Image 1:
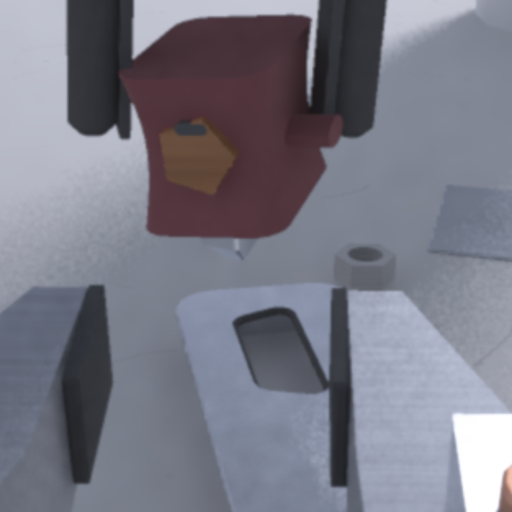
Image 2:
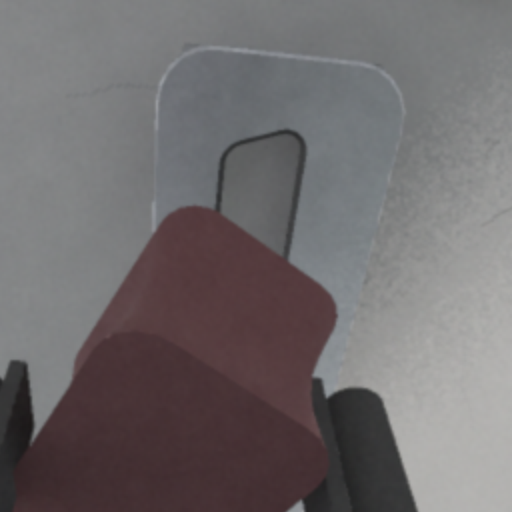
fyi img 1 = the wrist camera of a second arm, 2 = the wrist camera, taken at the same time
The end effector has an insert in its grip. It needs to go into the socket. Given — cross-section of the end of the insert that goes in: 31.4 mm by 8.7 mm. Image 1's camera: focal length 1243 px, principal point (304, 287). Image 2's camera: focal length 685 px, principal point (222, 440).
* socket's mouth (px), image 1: (277, 349)
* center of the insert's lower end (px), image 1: (245, 240)
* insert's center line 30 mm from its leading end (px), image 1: (225, 88)
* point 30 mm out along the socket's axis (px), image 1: (279, 210)
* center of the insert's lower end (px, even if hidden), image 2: (208, 312)
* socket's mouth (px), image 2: (252, 235)
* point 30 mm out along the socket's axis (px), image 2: (253, 327)
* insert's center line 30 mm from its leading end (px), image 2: (165, 441)
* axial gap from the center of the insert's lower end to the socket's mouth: 24.8 mm
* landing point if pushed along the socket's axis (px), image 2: (214, 238)
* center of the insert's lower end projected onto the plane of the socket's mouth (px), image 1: (245, 355)
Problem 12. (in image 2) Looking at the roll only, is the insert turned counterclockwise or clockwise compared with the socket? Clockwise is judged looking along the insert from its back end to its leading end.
clockwise
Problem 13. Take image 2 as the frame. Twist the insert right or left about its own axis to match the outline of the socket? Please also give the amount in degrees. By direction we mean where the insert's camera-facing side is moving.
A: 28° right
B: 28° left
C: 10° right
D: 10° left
B
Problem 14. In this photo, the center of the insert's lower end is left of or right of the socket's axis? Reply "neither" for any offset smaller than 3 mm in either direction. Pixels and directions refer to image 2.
left
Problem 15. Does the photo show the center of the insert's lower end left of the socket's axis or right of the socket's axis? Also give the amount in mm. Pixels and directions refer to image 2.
left, 6.8 mm
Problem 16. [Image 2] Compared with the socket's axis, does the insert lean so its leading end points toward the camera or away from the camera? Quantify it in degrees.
away, 1°
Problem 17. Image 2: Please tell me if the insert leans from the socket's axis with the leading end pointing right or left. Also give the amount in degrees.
right, 7°
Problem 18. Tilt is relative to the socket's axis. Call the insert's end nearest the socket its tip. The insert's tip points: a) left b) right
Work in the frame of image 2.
b
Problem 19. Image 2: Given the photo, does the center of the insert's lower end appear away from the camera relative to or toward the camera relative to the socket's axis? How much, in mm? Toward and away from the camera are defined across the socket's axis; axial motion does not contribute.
away, 0.8 mm
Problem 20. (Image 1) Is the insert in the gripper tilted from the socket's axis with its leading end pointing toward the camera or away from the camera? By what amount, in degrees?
away, 1°
